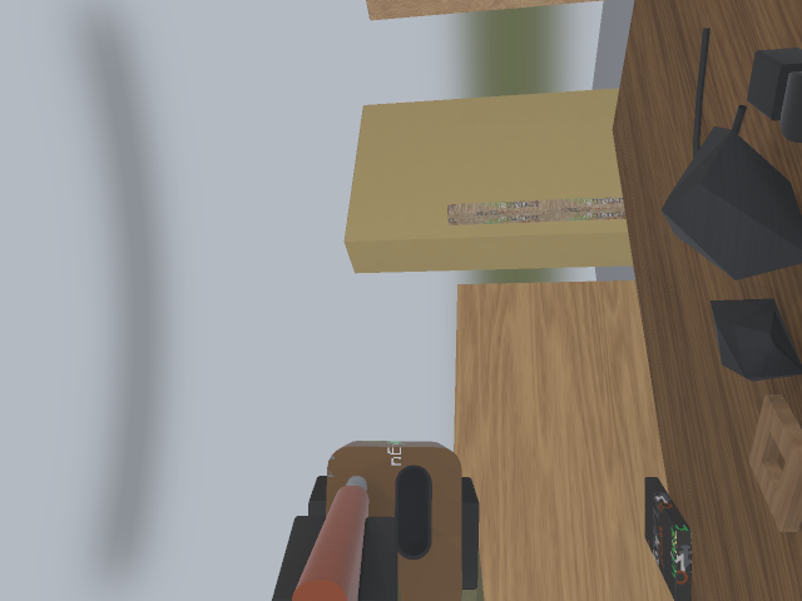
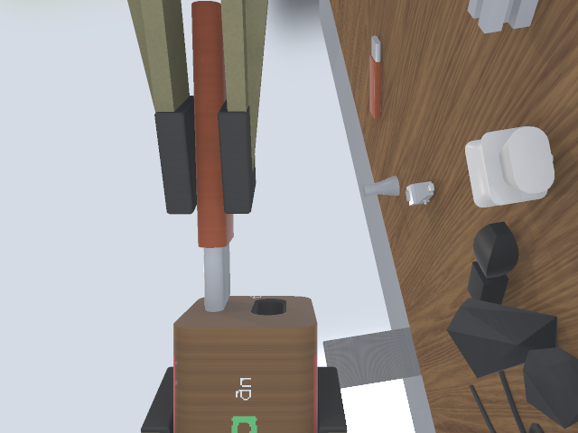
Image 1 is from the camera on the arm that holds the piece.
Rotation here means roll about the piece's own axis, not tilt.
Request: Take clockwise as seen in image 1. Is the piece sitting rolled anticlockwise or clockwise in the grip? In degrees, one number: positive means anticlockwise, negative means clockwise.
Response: 0
